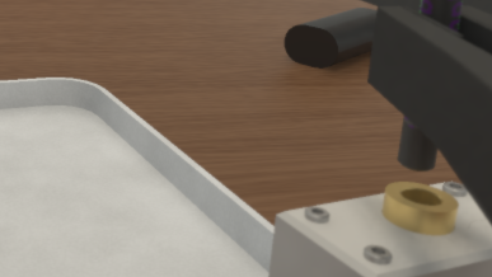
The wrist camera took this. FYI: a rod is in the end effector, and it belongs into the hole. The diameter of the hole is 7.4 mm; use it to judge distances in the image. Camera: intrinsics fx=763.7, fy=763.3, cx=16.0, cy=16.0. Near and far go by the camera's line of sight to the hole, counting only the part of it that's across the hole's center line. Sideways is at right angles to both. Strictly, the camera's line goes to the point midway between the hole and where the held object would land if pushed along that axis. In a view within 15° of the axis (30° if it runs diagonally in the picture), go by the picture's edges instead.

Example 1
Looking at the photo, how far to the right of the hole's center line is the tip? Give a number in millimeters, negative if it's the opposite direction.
-1.9

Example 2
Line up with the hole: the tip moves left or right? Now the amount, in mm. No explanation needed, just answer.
1.9 mm right

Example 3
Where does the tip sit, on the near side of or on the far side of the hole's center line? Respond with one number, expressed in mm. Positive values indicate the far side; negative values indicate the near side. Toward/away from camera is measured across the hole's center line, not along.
3.4

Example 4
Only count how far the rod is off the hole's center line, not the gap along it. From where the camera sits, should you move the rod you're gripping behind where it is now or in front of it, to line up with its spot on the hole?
In front
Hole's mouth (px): (421, 196)
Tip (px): (415, 165)
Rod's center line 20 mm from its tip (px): (430, 74)
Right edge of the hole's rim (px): (442, 201)
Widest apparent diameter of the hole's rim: 42 px
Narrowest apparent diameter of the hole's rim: 14 px
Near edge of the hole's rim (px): (420, 203)
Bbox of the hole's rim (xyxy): [401, 188, 442, 205]
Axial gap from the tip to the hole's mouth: 5.0 mm
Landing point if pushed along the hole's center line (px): (411, 187)
